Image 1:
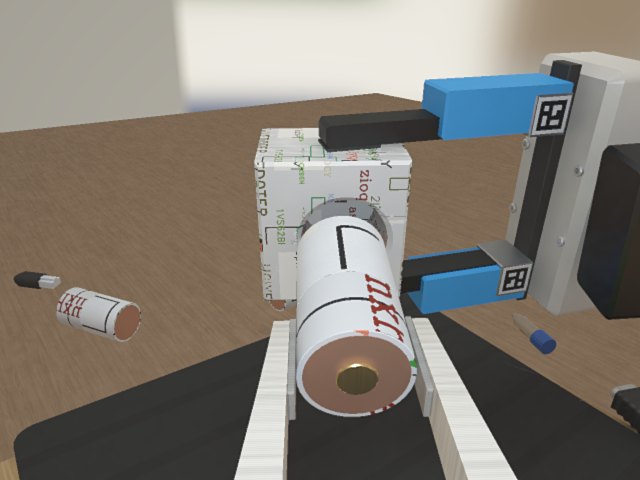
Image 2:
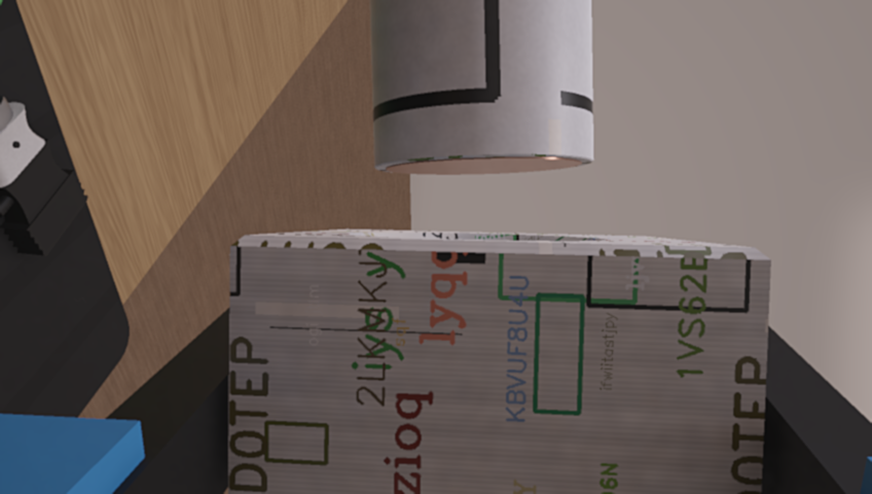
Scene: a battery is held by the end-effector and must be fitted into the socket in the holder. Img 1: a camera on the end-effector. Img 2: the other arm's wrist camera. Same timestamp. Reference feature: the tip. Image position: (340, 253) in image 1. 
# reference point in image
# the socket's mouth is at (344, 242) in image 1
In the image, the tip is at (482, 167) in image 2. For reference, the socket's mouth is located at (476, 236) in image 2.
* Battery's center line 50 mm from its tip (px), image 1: (353, 348)
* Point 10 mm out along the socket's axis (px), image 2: (477, 169)
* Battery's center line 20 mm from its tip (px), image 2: (479, 35)
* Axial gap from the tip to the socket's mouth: 10.4 mm
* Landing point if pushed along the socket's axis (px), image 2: (481, 235)
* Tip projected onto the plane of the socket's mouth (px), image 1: (339, 240)

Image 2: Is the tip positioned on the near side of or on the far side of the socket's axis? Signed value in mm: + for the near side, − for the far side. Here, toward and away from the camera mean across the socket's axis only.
-2.1

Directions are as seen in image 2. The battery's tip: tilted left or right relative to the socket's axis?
Right

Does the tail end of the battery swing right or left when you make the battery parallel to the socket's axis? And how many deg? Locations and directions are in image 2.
Right, 3 deg

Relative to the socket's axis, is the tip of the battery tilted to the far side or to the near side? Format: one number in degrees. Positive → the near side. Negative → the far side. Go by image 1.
3

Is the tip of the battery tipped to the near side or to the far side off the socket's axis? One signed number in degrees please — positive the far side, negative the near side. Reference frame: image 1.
-3
